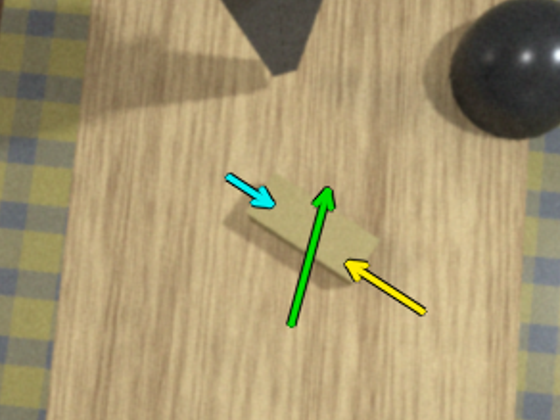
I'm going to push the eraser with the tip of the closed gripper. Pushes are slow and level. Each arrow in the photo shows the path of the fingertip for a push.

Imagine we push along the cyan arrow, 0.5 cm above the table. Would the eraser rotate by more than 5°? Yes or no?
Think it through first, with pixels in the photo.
The push goes from (228, 177) to (270, 204).
In the photo, it goes mostly right.
The center of mass is at (313, 230).
The push's line passes through the center of mass.
Pushing right, through the center of mass, slides it with almost no turn.
Answer: No
